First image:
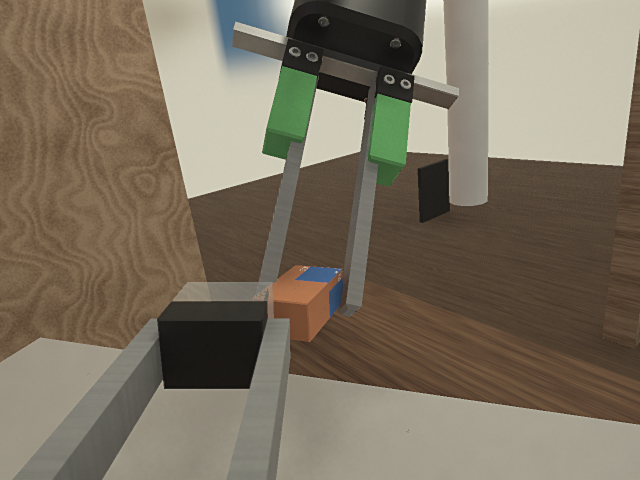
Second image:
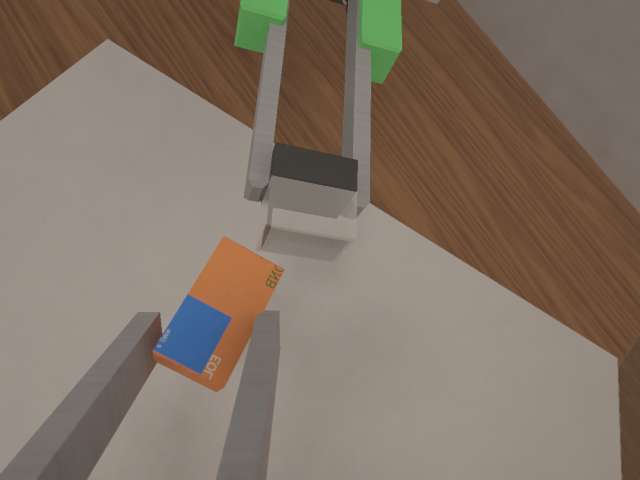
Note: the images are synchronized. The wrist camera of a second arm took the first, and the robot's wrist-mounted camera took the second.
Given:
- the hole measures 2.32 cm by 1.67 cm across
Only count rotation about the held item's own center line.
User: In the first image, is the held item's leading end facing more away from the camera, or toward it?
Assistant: toward
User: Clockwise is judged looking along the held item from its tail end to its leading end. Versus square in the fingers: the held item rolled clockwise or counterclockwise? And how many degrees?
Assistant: 19 deg clockwise
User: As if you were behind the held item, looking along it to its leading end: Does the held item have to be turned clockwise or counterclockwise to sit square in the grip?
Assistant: counterclockwise
